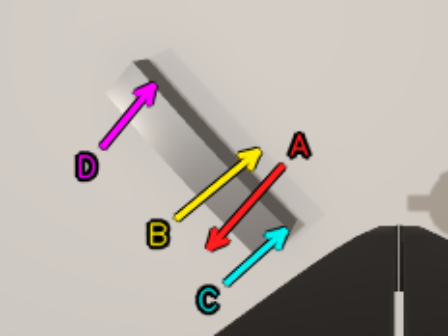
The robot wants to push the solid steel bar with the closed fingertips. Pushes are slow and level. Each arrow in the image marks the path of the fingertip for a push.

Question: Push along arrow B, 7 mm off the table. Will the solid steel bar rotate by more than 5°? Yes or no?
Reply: Yes

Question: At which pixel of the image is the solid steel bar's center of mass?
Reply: (200, 158)

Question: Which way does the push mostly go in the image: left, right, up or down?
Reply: right

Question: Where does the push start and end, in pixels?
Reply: From (177, 217) to (257, 151)
